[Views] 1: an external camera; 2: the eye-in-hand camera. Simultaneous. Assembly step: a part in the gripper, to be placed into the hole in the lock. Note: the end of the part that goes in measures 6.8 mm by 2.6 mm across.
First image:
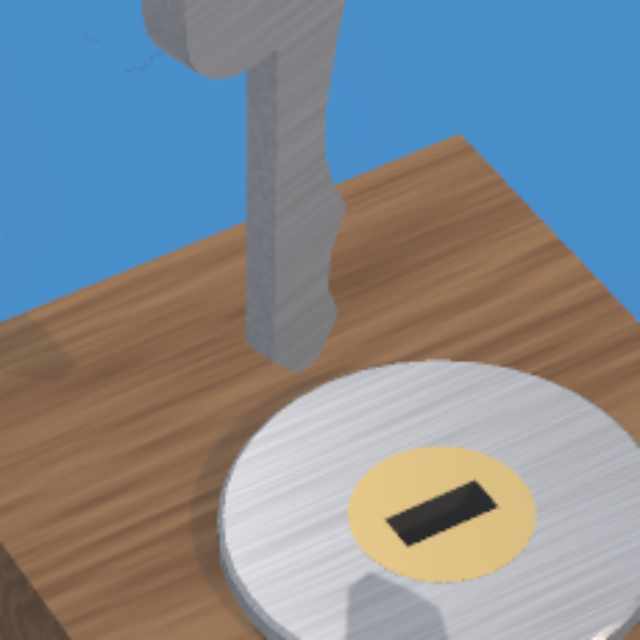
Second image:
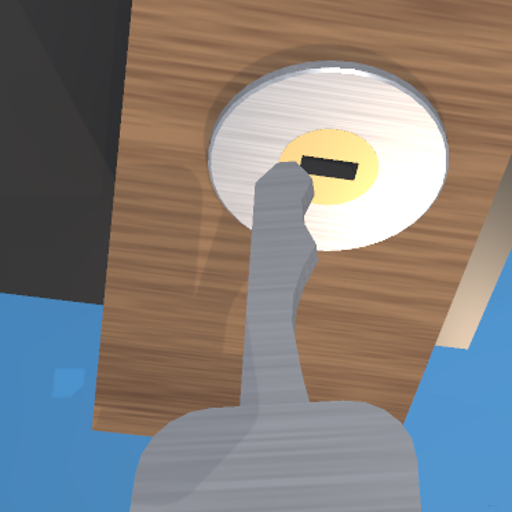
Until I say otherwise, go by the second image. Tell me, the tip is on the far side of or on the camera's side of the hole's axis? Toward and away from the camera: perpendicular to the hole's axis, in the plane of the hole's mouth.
camera's side
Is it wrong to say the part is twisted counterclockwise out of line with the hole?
No
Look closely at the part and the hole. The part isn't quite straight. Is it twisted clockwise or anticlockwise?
anticlockwise
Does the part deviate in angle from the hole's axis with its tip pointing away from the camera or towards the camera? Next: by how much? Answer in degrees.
towards, 3°
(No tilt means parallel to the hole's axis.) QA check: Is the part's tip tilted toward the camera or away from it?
The tip is tilted 3° toward the camera.
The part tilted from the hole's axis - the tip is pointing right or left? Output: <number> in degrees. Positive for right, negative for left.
+1
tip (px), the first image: (294, 356)
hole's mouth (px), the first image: (441, 513)
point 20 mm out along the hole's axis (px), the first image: (446, 303)
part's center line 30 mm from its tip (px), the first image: (300, 24)
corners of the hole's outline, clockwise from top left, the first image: (384, 519), (475, 479), (499, 507), (407, 547)
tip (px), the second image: (288, 169)
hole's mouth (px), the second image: (328, 167)
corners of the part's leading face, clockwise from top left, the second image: (277, 162), (295, 161), (298, 177), (280, 178)
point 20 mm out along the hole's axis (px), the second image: (331, 284)
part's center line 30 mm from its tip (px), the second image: (280, 398)
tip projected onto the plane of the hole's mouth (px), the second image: (289, 108)
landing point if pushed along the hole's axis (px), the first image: (296, 472)
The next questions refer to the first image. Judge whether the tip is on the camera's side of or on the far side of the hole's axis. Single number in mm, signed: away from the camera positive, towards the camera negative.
+4
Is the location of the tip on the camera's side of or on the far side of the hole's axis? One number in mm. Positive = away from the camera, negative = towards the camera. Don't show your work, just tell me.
+4
